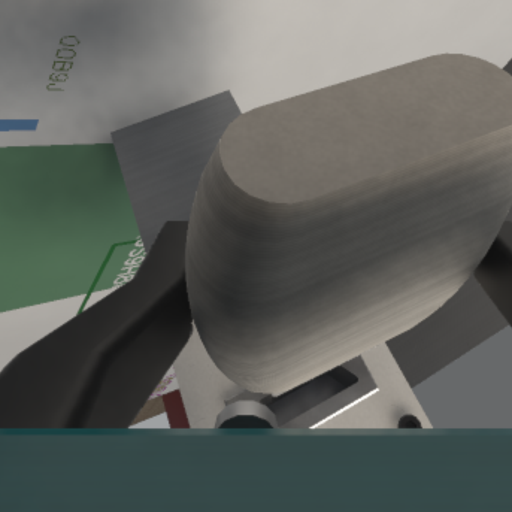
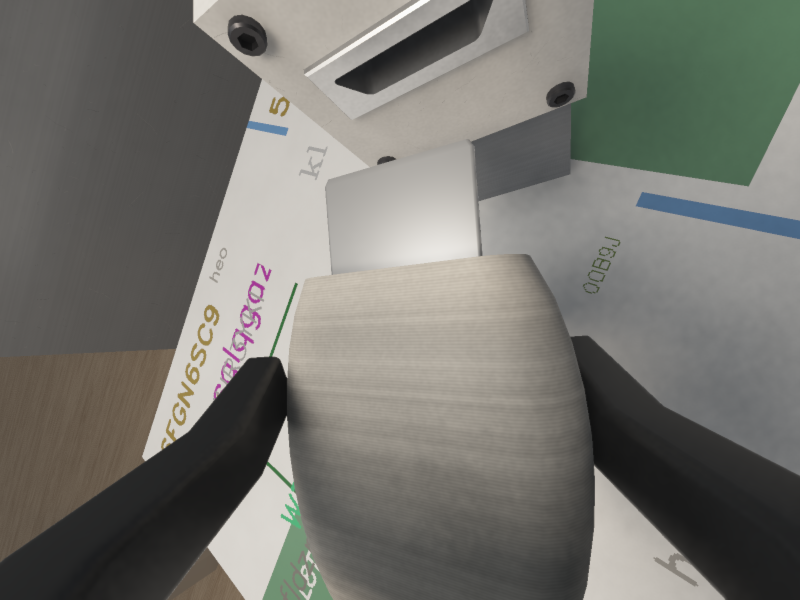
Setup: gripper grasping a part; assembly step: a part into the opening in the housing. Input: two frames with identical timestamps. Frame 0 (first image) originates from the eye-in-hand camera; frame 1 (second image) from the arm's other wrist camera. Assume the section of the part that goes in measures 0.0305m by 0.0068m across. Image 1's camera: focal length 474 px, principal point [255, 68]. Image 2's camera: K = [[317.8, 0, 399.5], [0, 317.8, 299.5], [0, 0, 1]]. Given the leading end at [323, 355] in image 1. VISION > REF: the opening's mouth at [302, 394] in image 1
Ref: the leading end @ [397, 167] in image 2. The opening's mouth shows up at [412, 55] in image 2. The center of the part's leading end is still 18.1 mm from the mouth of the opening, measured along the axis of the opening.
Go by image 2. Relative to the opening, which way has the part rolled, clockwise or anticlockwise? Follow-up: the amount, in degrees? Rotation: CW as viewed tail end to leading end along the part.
Clockwise, 1°
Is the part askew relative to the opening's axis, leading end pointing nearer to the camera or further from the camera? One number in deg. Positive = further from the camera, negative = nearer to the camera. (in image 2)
-8
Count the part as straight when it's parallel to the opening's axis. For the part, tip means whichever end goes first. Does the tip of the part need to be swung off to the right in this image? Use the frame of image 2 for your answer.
No.
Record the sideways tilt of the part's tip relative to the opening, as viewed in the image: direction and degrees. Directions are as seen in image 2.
Right, 2°
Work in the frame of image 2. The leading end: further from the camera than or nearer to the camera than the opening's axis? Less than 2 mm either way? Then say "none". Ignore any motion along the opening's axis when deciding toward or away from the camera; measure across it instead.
Further
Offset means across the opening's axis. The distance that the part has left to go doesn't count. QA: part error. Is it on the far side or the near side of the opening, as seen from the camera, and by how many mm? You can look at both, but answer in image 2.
Far side, 5 mm
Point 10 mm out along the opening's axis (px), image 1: [303, 388]
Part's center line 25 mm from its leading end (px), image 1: [334, 310]
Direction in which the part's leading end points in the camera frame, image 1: [0.00, 0.77, 0.64]
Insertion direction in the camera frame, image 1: [0.03, 0.67, 0.74]
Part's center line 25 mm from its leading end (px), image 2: [407, 297]
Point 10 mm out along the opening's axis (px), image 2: [418, 104]
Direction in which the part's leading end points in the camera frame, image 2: [-0.07, -1.00, 0.00]
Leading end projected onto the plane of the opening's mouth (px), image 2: [389, 83]
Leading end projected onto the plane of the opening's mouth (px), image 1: [318, 370]
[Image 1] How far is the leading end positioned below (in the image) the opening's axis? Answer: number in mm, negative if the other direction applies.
-6
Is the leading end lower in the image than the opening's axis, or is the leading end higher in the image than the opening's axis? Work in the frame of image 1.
Higher
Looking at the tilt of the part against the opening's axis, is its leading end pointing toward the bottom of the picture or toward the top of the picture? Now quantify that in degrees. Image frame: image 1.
Down, 8°
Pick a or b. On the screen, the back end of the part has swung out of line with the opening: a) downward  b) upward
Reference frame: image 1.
b
